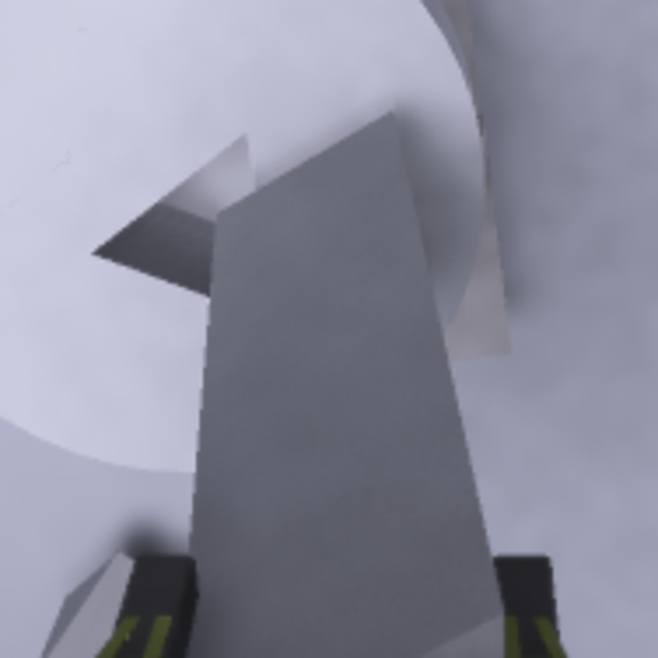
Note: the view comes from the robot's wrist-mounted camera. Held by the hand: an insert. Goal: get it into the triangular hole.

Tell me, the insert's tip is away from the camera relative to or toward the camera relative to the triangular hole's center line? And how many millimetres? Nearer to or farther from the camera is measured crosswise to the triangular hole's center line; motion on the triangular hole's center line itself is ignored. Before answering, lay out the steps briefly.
Tip at (336, 207), triangular hole at (206, 238)
Gap along the axis ≈ 8.5 mm
Pushed straight in, it lands at (338, 195)
Its miss has a component of 79.9 px toward the camera
Scale that way ≈ 4.43 px/mm
Offset = 79.9 / 4.43 = 18.0 mm
Answer: Toward, 18.0 mm

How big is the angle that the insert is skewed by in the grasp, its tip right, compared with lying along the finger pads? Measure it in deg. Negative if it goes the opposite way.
-6

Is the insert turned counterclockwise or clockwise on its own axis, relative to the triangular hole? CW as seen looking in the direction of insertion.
Clockwise

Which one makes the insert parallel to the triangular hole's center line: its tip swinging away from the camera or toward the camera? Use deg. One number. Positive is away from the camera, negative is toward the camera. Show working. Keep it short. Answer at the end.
Tip at (336, 207)
50 mm back along its center line: (348, 329)
If it were straight, that would be at (320, 296)
The difference has a component of 24.5 px away from the camera
At about 5.36 px/mm, that's 24.5 / 5.36 = 4.6 mm
Its rear end leans asin(4.6 / 50) = 5° that way, so its tip points toward the camera
Answer: 5

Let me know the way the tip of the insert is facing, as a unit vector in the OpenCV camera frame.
[-0.11, -0.45, 0.88]

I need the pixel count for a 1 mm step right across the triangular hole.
4.7

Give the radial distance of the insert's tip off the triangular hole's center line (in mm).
30.1 mm
